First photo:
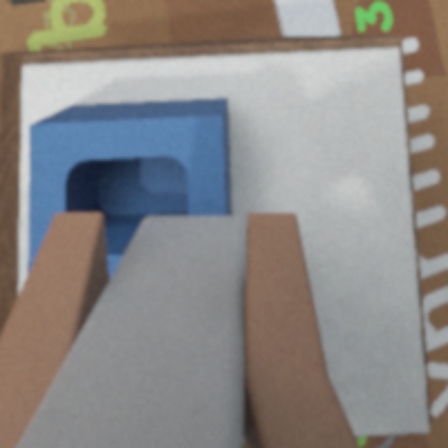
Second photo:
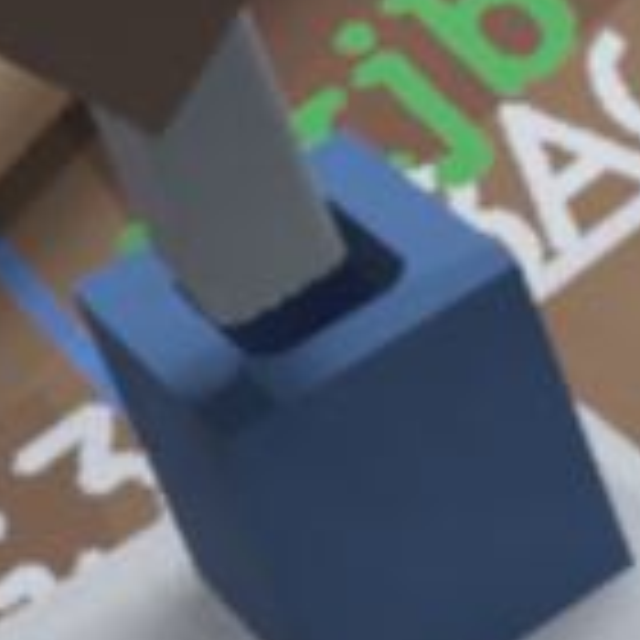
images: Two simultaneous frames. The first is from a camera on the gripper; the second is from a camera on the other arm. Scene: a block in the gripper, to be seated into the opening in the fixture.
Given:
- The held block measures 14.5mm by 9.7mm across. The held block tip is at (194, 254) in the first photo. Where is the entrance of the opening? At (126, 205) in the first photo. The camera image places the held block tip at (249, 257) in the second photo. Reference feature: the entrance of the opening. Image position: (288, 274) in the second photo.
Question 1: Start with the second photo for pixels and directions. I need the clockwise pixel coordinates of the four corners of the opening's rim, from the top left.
(159, 276), (314, 185), (422, 272), (259, 370)
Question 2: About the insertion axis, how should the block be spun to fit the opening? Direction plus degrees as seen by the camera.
CCW 2.6°
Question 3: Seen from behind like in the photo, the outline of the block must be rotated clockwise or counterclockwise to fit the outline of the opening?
counterclockwise
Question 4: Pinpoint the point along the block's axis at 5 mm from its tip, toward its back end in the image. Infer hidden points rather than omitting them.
(224, 197)
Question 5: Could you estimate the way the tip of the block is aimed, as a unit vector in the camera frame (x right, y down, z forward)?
[0.29, 0.88, 0.38]
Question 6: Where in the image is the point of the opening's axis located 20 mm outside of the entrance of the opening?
(191, 40)
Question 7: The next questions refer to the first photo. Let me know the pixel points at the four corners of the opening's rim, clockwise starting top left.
(65, 160), (187, 154), (189, 251), (64, 258)
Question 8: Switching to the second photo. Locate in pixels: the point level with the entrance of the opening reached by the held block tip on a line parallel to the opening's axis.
(293, 362)
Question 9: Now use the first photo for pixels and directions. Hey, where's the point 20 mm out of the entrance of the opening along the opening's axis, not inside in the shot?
(100, 244)
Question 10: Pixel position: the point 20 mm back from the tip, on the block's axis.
(180, 307)
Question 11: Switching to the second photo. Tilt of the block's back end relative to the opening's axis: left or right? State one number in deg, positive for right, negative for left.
0.0
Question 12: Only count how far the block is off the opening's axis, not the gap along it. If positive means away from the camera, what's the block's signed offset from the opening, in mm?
-11 mm
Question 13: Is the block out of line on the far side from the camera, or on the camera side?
On the camera side, 11 mm.
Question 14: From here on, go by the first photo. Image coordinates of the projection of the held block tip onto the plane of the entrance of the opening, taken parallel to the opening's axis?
(199, 236)
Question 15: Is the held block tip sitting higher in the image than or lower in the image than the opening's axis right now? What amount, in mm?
4 mm lower
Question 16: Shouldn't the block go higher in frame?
Yes
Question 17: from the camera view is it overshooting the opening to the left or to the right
to the right
